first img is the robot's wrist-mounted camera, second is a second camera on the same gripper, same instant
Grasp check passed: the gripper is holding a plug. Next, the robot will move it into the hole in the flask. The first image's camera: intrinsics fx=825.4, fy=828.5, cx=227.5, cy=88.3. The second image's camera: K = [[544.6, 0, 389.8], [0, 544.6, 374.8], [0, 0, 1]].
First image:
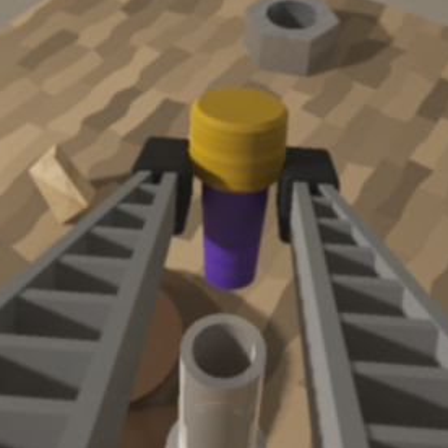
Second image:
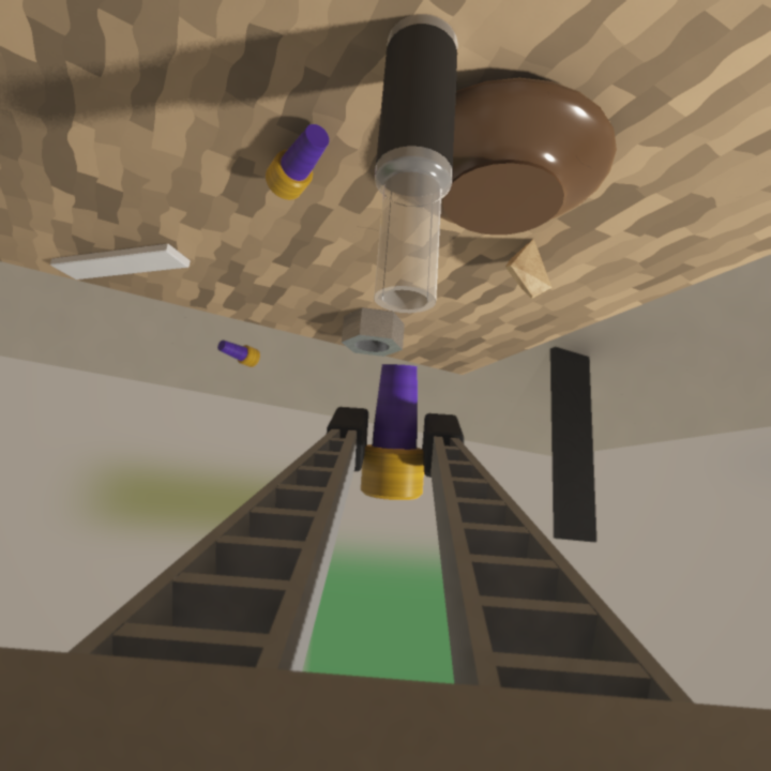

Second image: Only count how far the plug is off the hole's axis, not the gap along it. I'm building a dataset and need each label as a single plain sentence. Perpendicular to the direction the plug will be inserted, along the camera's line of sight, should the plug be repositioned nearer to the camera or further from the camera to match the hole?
It should be repositioned nearer to the camera.
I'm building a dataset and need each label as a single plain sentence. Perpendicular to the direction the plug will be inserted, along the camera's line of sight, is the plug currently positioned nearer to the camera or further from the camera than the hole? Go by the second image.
It is positioned further from the camera.
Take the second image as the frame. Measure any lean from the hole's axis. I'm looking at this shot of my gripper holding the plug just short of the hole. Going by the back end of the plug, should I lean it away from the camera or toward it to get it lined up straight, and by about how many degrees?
Toward the camera, 15°
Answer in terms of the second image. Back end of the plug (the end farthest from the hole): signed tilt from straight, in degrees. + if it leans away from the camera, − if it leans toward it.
15°
